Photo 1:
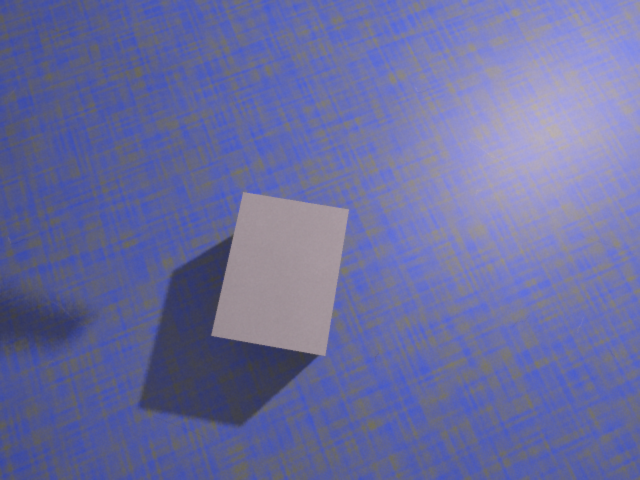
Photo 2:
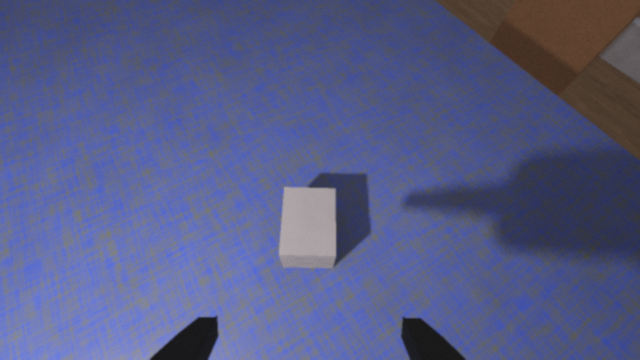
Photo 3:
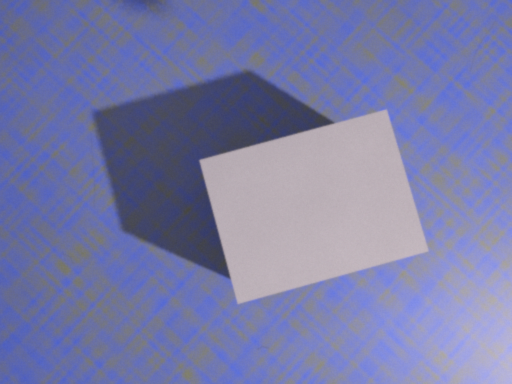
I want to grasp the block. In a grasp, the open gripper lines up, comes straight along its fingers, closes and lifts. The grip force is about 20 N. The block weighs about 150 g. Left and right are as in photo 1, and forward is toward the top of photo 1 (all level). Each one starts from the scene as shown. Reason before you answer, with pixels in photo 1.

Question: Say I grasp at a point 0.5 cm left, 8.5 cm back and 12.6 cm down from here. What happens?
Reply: Open fingertips: [214, 241] and [383, 268]
Their height above the table: 3.6 cm
Way in: clear.
The fingers overlap it by 2.1 cm from their tips.
Width at the pads: 5.0 cm
Once gripped, the pads press on it head-on.
Weight: about 150 g
Center of mass: [286, 277]
The pads can hold that.
Answer: It's held firmly, and lifts cleanly.

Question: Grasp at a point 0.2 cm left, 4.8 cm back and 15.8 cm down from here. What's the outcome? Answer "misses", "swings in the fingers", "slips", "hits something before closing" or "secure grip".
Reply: Open fingertips: [236, 191] and [378, 213]
Their height above the table: 0.4 cm
Way in: clear.
Between the pads: nothing. They close 1.2 cm to the side of it.
Answer: misses
